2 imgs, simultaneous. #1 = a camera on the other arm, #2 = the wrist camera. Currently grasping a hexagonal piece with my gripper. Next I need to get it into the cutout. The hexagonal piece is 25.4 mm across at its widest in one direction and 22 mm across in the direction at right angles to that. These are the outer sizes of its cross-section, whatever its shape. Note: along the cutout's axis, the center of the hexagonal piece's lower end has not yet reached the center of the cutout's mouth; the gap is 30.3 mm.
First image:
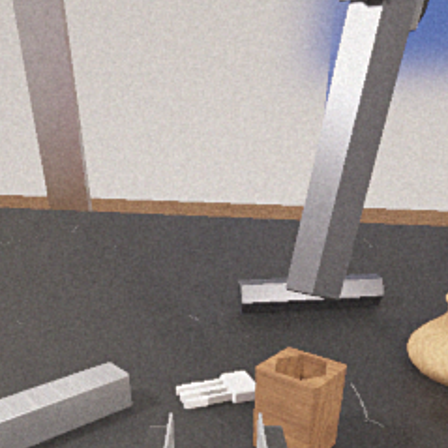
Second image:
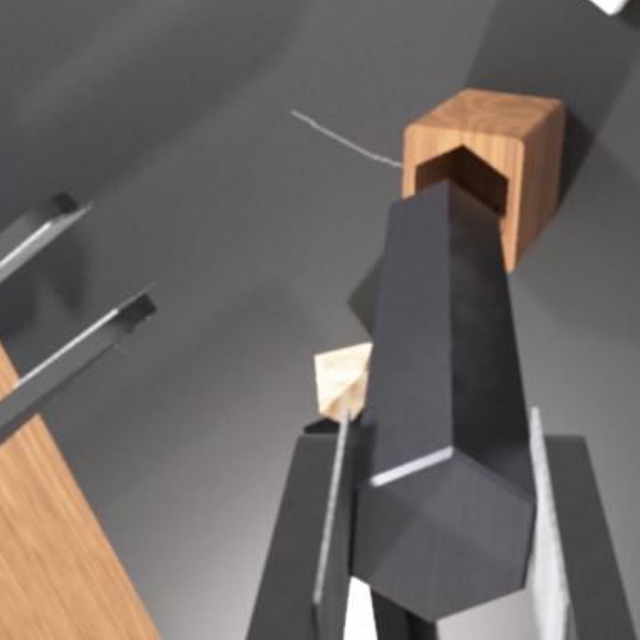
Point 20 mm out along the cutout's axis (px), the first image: [305, 323]
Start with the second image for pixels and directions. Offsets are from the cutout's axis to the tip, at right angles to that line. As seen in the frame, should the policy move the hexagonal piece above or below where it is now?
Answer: Below
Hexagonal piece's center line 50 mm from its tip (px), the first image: [344, 162]
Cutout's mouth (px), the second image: [460, 200]
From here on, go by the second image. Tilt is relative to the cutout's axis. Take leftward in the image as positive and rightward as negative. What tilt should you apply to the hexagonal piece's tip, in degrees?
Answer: -18°
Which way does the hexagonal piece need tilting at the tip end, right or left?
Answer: Right
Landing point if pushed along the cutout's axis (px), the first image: [305, 361]
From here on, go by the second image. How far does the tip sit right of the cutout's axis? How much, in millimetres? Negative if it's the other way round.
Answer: 5.6
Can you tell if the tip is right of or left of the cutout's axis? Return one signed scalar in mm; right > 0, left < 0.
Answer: 5.6
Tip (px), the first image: [312, 295]
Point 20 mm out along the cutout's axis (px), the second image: [431, 226]
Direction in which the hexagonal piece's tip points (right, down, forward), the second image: [0.00, -0.49, 0.87]
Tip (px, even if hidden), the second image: [441, 238]
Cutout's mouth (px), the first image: [301, 366]
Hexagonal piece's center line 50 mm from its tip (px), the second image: [441, 337]
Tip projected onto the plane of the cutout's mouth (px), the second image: [483, 198]
